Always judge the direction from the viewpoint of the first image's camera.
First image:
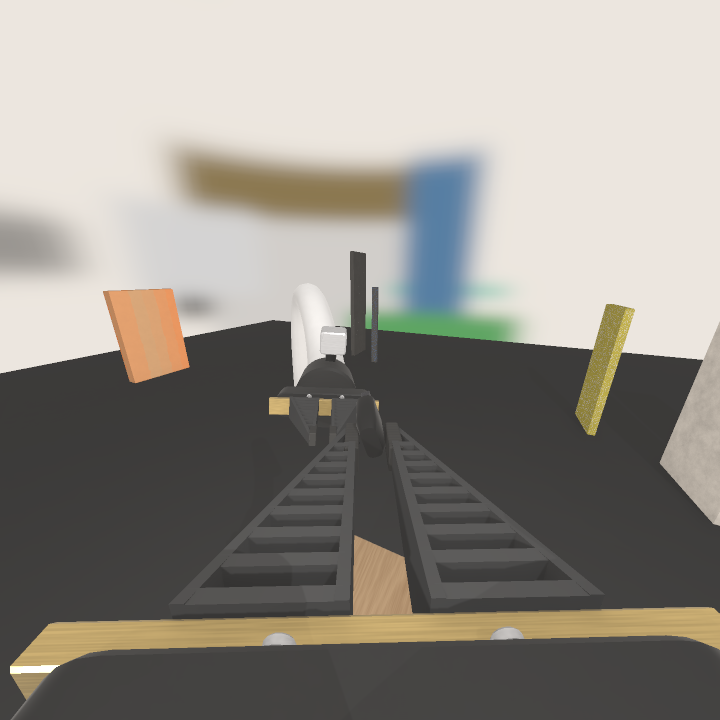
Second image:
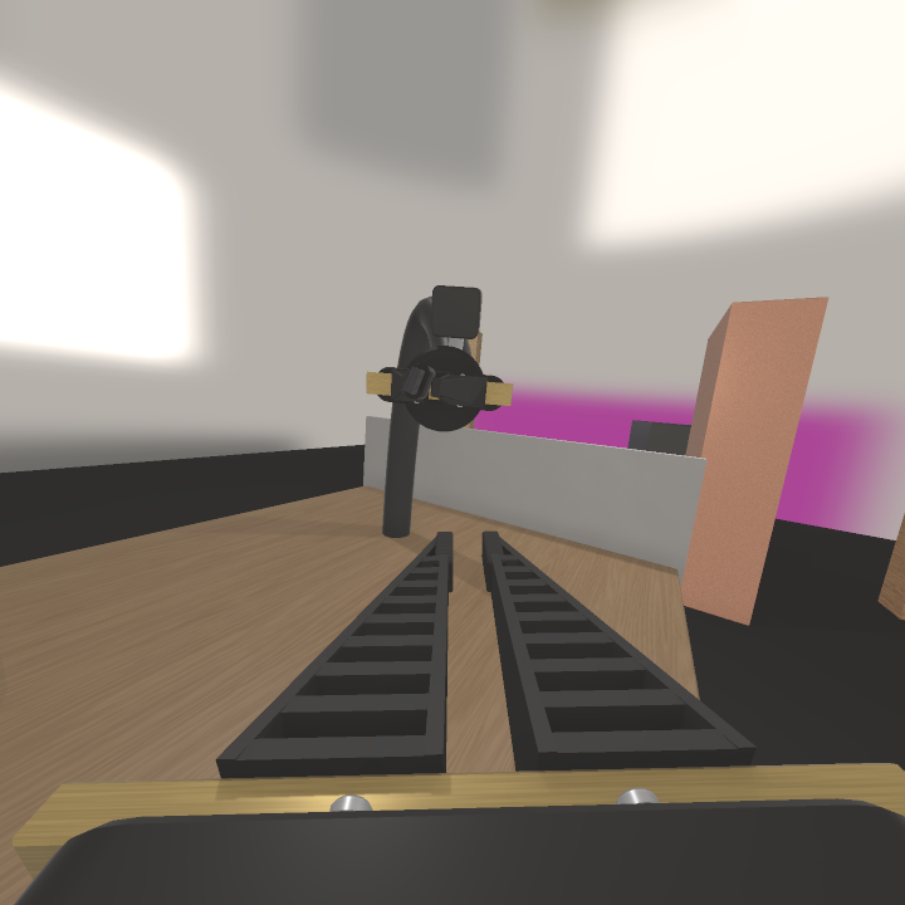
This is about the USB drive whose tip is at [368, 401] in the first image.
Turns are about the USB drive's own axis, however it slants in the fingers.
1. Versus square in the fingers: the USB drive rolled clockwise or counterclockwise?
counterclockwise
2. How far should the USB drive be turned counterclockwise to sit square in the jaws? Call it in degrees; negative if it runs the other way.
-18
